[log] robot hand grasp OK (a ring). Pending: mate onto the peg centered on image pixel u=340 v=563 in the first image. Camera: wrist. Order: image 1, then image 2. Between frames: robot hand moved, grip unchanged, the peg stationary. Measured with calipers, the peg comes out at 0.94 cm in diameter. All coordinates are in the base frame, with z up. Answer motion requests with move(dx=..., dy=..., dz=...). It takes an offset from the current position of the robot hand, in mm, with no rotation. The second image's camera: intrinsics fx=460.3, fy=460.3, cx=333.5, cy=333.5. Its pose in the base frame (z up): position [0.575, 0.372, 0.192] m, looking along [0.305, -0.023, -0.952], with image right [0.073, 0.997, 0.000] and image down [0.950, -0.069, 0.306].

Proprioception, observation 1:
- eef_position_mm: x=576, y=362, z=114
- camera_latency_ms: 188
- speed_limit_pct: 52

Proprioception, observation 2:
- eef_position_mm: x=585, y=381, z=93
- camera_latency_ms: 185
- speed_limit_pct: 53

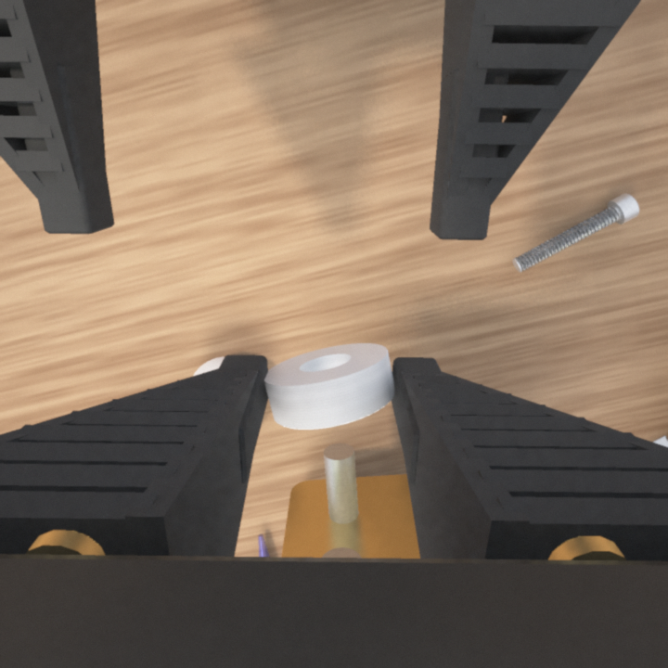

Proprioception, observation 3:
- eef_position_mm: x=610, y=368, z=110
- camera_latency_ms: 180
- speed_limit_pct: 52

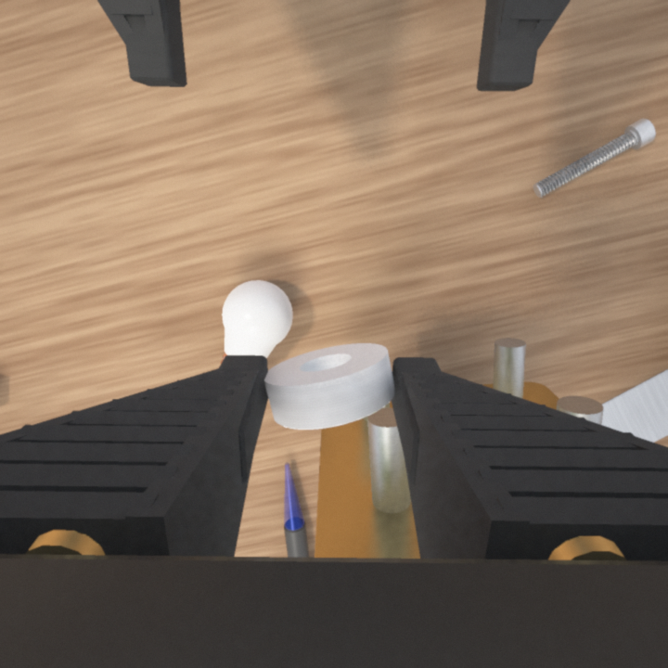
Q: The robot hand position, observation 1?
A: x=576, y=362, z=114
